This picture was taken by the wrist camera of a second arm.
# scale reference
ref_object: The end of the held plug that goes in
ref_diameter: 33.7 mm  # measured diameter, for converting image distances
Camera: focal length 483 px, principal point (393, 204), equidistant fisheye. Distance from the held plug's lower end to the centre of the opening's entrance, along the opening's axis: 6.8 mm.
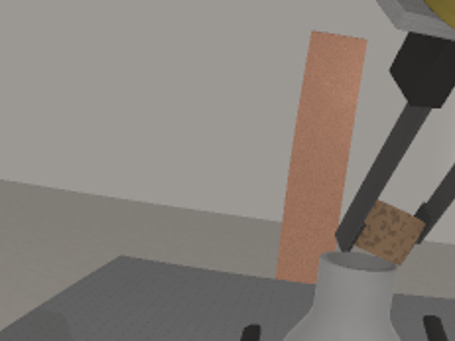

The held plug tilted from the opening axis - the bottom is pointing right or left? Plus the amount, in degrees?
Left, 16°
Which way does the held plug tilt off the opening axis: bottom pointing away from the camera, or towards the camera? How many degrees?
Towards, 11°
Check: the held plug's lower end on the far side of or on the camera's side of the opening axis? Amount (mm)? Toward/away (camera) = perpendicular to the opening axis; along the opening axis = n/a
Unclear from this view: probably between 26.0 mm to the camera's side and 6.0 mm to the camera's side. I'd look again from closer, or from another side.
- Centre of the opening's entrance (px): (358, 260)
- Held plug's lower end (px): (372, 253)
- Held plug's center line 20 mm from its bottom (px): (389, 216)
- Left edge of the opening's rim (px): (326, 255)
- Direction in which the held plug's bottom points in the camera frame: [-0.41, 0.91, -0.09]
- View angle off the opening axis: 77°
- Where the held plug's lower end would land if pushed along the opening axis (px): (370, 266)
